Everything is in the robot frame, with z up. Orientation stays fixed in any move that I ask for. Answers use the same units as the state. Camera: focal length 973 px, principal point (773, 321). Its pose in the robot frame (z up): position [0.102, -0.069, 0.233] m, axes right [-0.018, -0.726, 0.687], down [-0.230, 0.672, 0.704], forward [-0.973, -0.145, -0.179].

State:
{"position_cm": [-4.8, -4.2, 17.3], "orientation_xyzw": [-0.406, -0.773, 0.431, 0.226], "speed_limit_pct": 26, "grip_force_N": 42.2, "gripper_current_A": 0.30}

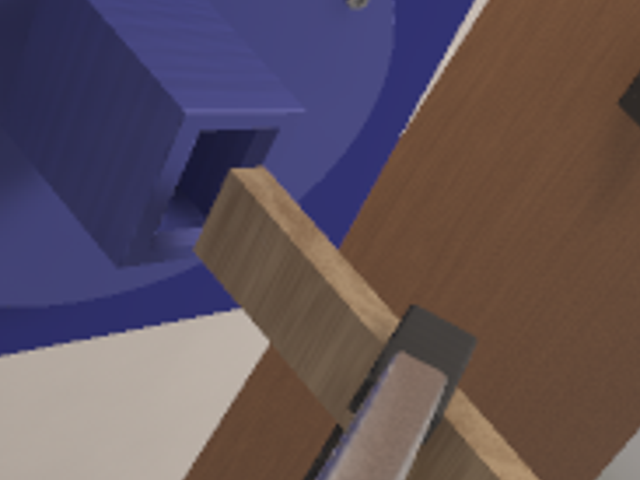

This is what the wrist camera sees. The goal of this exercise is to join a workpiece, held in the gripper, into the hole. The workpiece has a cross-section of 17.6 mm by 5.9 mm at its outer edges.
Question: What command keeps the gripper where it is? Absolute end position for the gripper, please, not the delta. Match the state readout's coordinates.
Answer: [-4.8, -4.2, 17.3]
